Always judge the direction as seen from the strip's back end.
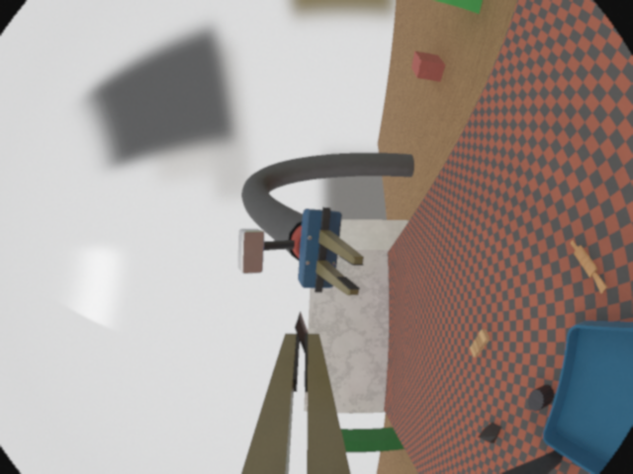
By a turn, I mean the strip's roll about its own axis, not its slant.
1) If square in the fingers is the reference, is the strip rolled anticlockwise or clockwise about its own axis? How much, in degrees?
17.8° anticlockwise
